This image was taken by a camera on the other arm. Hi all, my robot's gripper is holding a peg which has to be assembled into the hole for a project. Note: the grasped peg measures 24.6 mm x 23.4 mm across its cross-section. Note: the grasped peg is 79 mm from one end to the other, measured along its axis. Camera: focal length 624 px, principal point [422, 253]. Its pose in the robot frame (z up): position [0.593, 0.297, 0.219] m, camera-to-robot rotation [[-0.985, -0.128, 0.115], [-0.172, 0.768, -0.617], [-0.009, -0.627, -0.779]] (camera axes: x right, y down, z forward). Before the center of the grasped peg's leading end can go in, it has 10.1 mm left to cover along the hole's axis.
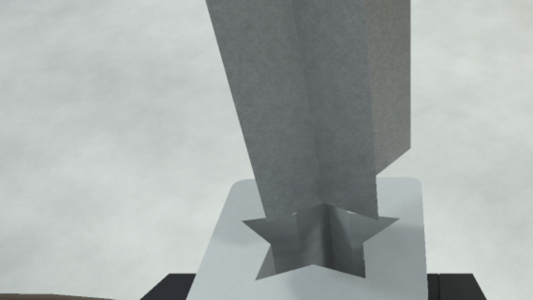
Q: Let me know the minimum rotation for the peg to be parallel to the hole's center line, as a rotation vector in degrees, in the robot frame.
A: [14, 3, 0]
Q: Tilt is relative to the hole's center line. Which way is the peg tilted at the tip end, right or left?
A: Right
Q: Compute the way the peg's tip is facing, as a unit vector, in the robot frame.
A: [0.03, -0.01, -1.00]
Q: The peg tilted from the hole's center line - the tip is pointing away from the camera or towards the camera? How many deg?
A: Away, 14.3 deg
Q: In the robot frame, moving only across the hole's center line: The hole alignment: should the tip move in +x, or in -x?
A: +x
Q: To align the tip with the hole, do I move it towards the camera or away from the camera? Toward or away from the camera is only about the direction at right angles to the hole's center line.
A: Towards
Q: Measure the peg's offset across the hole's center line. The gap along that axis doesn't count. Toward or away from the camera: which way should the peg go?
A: Toward the camera
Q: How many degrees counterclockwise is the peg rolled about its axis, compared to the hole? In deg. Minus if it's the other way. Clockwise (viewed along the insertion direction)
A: 0.0
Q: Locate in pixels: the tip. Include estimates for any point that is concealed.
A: [327, 167]
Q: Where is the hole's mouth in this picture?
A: [318, 234]
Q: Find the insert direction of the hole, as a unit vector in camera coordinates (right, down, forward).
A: [0.00, 0.79, 0.61]
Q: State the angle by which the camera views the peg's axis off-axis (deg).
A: 46.2 deg
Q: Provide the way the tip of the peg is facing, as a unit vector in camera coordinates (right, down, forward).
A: [-0.01, 0.61, 0.79]
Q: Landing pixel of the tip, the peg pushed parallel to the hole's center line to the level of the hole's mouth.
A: [333, 223]
